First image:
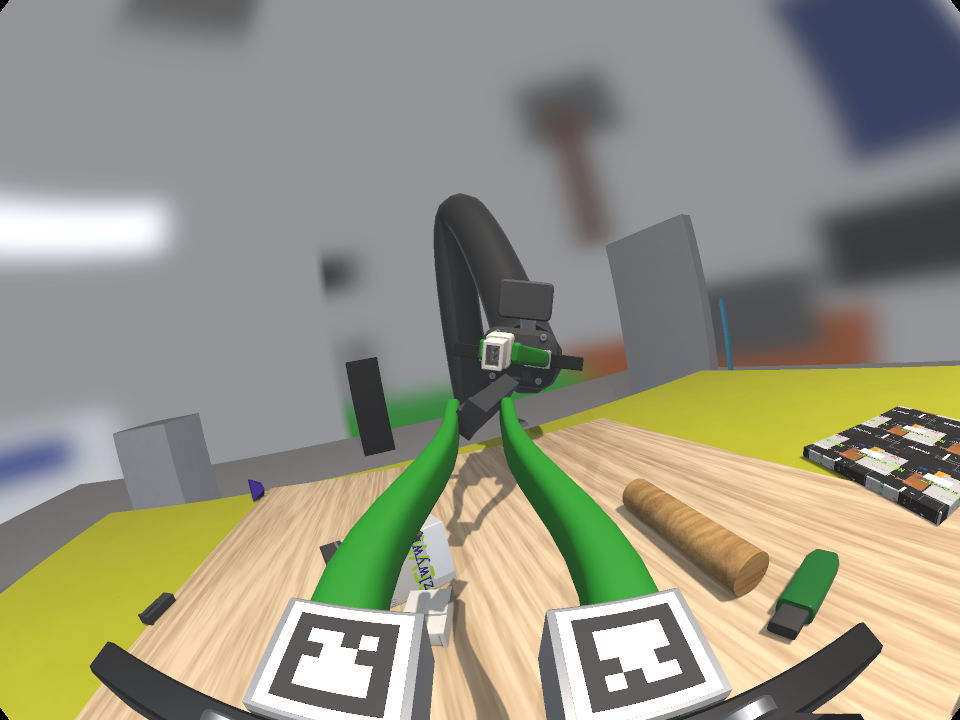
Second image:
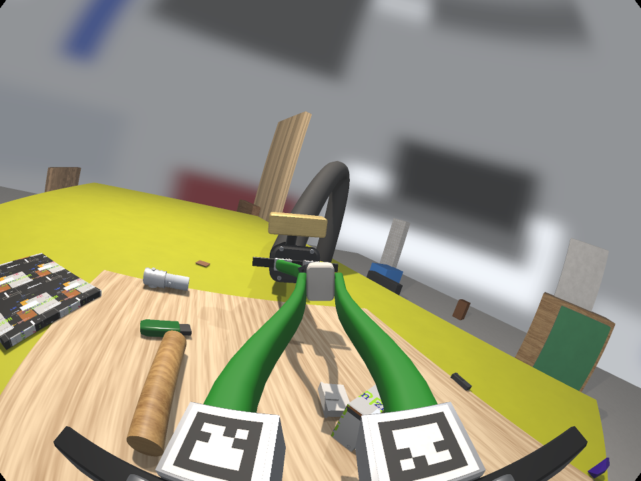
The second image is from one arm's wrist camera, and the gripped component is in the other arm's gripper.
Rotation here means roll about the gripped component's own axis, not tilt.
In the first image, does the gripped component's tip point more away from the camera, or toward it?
Away

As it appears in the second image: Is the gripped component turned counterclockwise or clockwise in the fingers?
Counterclockwise

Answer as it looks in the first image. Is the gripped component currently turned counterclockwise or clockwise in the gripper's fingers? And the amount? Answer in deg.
30° clockwise
